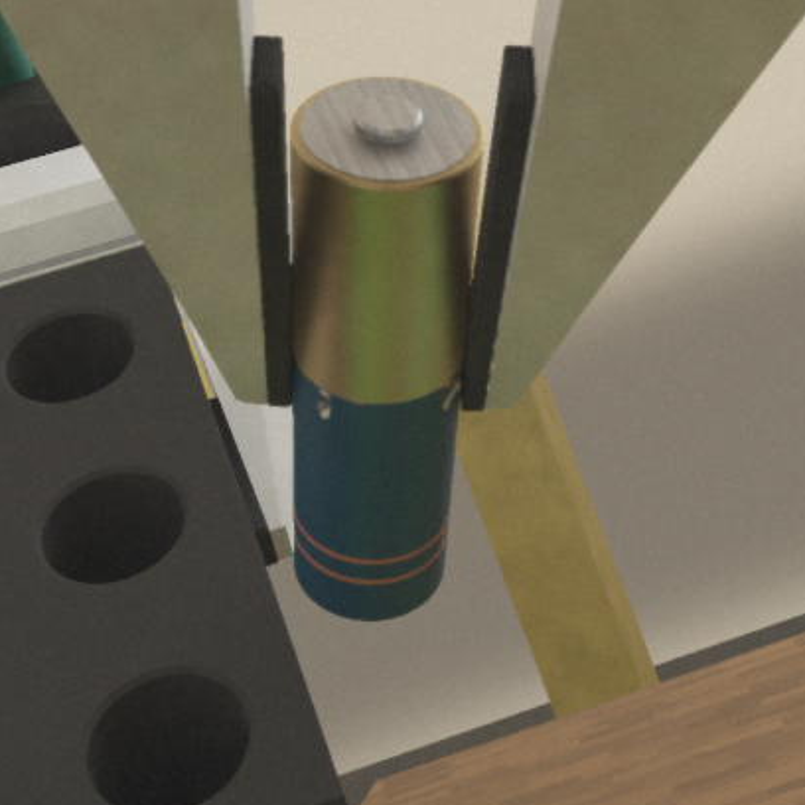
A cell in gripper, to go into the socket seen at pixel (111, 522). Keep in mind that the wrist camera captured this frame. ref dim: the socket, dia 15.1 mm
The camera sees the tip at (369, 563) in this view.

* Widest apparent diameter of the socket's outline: 149 px
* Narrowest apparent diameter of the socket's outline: 104 px
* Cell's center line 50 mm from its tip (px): (387, 127)
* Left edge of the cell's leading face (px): (296, 579)
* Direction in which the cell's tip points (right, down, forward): [-0.06, 0.73, 0.68]
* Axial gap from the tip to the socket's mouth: 4.9 mm
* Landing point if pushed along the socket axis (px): (376, 595)
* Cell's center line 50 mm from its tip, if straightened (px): (275, 131)
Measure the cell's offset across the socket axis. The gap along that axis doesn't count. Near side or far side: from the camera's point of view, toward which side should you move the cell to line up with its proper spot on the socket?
Far side
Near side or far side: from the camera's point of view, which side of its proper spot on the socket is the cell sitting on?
Near side
